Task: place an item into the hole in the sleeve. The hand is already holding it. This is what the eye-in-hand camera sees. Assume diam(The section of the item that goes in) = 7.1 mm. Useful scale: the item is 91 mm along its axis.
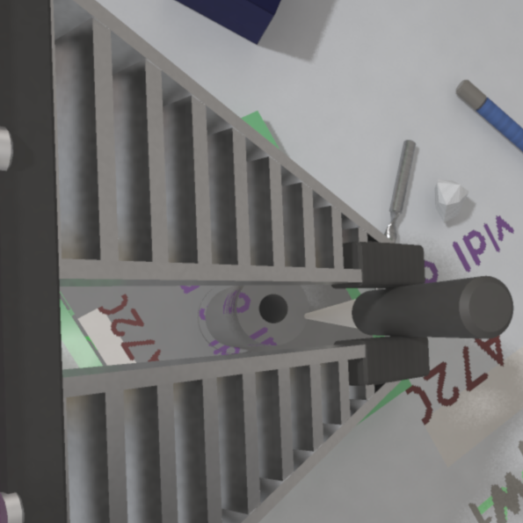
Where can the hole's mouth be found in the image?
(273, 308)

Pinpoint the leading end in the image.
(306, 316)

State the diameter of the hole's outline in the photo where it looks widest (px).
29 px

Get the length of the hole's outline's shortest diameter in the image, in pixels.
29 px

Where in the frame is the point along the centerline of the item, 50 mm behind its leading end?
(380, 312)

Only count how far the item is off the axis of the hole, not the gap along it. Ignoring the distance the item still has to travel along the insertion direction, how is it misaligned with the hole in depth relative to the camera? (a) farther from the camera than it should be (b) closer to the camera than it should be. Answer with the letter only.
a

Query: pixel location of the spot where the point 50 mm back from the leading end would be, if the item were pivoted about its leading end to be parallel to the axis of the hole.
(384, 303)

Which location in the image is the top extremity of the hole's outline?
(270, 294)

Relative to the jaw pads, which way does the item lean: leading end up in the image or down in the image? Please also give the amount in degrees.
0.0°

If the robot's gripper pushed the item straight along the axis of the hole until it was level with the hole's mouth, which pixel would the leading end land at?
(305, 316)

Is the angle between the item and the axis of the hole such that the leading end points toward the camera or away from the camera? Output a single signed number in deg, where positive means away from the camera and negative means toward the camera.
+1.4

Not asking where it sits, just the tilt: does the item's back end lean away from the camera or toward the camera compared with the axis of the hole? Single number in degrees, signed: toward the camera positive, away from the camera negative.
+1.4
